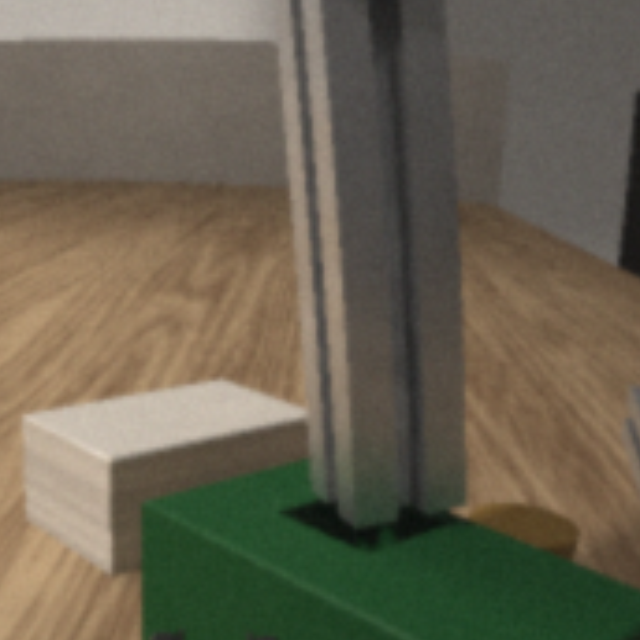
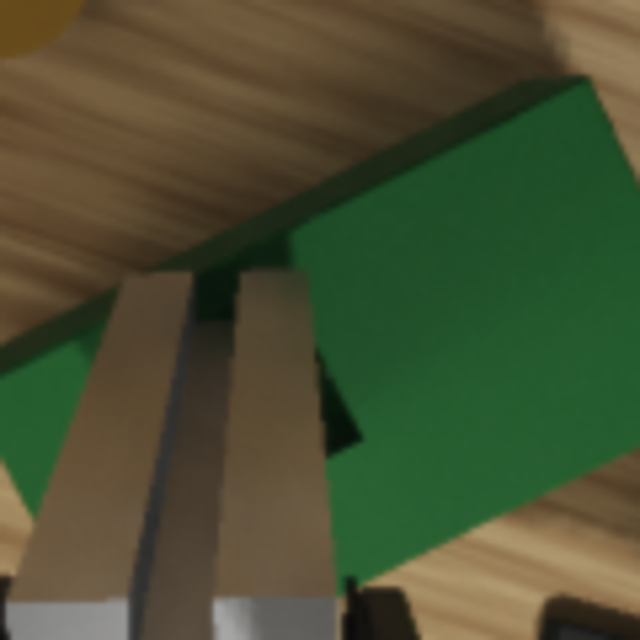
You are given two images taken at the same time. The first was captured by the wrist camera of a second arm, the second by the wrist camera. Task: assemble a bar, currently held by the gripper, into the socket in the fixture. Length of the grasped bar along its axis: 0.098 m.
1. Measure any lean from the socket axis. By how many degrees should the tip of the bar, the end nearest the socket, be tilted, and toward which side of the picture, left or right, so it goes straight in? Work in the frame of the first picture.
8° to the left
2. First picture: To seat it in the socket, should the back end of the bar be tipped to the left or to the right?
right
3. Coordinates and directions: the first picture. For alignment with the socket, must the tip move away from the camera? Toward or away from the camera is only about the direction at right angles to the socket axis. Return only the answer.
no
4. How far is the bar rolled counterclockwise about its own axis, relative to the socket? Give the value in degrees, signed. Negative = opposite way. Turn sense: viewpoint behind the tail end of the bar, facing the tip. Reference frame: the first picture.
-25
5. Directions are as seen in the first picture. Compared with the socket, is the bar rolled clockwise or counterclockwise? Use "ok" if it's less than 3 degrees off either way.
clockwise
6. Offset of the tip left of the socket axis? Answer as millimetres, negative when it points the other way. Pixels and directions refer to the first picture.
-3.6
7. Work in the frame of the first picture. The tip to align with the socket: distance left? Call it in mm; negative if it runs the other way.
3.6
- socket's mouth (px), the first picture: (364, 517)
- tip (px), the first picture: (387, 498)
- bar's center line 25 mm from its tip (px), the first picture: (381, 355)
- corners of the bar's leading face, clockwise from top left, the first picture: (312, 490), (414, 472), (466, 506), (355, 528)
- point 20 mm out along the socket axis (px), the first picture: (375, 403)
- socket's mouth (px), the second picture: (243, 401)
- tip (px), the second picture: (219, 359)
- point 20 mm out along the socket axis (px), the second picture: (252, 430)
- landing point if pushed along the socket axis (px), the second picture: (219, 356)
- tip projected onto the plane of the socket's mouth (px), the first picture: (385, 510)
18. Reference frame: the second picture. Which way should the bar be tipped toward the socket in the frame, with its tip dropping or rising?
dropping
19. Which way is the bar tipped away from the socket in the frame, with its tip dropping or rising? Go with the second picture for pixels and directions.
rising
